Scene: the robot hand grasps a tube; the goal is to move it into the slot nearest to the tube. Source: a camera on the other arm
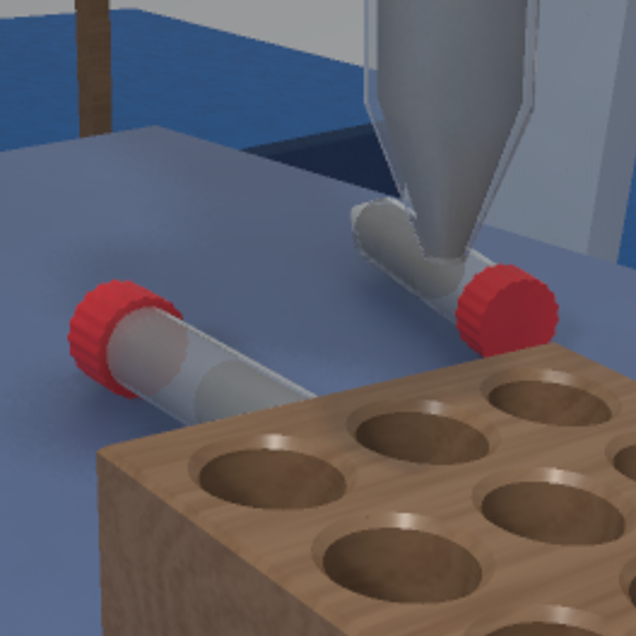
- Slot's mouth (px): [403, 555]
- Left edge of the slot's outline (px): [323, 546]
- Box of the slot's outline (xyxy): [323, 517, 483, 597]
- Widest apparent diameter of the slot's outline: 160 px
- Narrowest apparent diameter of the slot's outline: 78 px
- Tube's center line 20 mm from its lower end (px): [449, 113]
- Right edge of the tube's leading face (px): [465, 260]
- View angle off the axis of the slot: 61.0°
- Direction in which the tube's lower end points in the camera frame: [-0.03, 0.87, 0.50]
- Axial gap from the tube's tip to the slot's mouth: 43.1 mm
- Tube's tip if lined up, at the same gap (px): [432, 283]
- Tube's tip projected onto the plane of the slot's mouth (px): [417, 523]

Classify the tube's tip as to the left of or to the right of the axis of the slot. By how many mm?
Right, 1.5 mm

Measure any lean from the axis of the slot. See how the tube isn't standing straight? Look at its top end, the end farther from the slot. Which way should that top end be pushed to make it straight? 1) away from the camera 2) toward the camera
2

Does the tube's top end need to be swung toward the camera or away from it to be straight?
The top end needs to be swung toward the camera.

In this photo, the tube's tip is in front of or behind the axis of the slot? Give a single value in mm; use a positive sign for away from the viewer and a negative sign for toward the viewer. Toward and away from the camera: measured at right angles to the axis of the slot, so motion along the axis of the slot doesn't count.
+11.1

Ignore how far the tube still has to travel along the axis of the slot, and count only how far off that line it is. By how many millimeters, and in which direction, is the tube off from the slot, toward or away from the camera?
11.1 mm away from the camera

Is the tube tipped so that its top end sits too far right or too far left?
left
